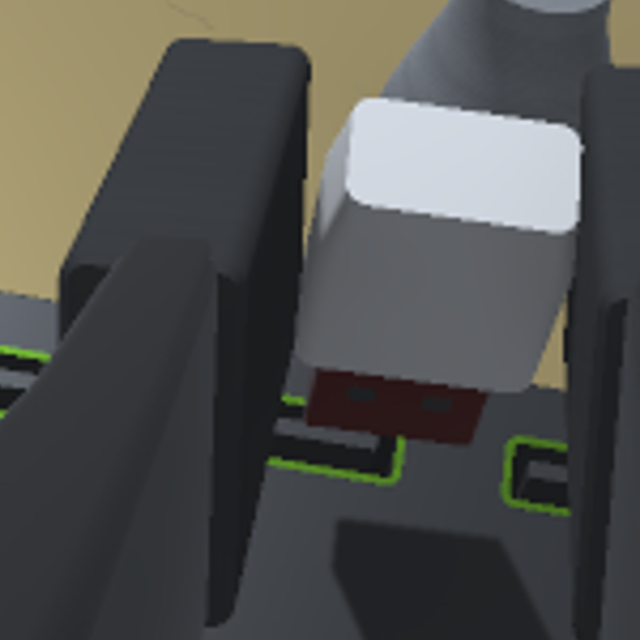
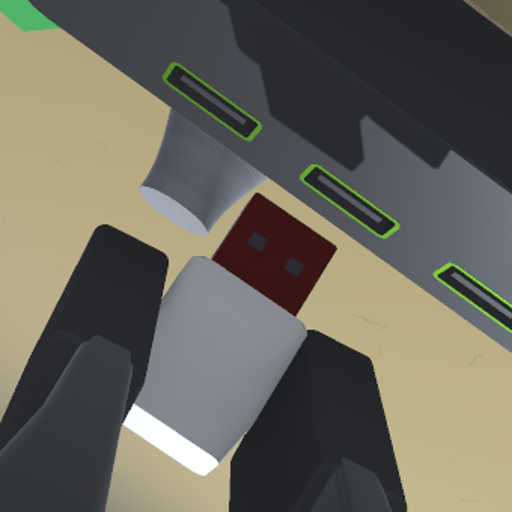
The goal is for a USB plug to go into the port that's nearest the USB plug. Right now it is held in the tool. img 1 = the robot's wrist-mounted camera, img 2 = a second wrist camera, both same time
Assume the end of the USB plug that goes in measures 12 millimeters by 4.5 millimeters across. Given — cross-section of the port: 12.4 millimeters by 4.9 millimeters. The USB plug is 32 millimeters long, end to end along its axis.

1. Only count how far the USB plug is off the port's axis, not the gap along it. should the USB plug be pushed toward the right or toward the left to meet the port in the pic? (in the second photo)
toward the right
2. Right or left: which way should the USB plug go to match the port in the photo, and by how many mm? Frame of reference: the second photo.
Right, 4 mm
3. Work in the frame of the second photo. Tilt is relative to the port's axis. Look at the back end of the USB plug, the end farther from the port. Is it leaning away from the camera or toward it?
Toward it
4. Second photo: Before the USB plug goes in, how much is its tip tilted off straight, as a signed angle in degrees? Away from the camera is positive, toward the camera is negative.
+2.1°
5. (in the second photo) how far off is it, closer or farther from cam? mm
closer, 2 mm
